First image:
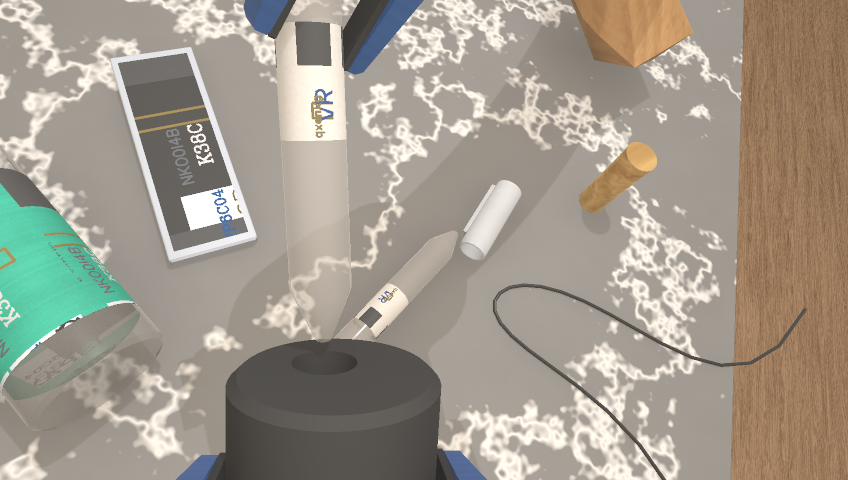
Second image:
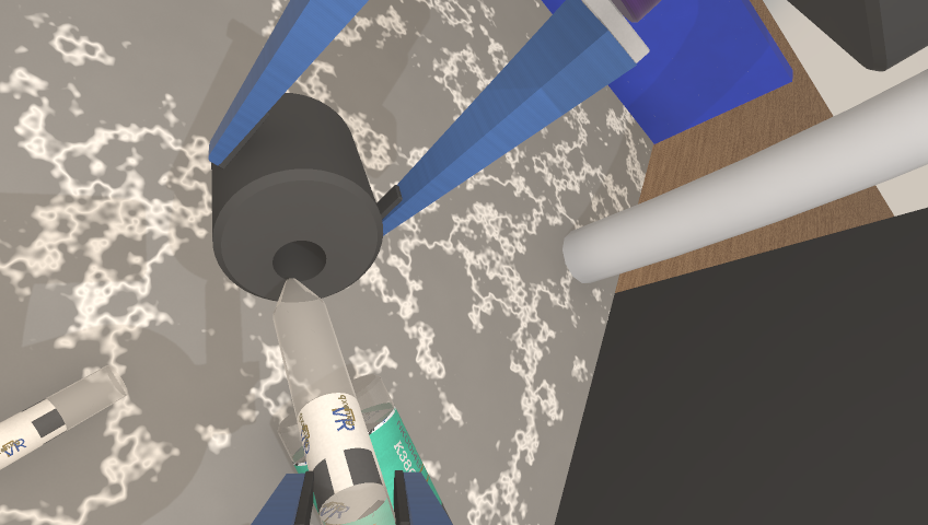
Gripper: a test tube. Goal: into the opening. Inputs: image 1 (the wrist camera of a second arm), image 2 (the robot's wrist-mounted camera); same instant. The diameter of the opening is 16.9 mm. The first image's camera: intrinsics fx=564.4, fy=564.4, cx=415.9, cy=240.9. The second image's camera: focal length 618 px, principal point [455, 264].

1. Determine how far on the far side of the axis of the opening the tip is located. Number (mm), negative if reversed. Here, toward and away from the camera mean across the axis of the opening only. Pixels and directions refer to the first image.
6.2

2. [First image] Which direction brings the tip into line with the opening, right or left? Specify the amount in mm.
right, 0.5 mm

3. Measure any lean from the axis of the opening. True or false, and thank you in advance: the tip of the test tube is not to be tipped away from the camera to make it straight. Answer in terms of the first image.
True

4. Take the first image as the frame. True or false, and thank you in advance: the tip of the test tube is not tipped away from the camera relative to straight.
False

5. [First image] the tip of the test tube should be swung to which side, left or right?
left

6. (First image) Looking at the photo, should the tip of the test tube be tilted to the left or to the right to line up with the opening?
To the left.
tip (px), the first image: [323, 339]
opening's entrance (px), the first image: [324, 362]
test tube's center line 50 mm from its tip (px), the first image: [314, 152]
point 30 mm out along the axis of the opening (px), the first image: [327, 248]
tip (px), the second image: [291, 282]
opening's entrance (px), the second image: [299, 261]
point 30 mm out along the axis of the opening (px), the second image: [311, 326]
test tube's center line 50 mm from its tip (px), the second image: [325, 404]
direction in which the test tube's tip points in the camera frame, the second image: [-0.37, -0.63, 0.69]
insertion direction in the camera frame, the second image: [-0.29, -0.63, 0.72]
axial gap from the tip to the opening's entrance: 4.0 mm
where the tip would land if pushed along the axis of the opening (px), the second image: [290, 275]
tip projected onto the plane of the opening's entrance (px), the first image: [323, 353]

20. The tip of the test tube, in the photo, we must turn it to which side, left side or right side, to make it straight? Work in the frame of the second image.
right

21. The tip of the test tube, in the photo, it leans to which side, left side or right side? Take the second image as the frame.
left
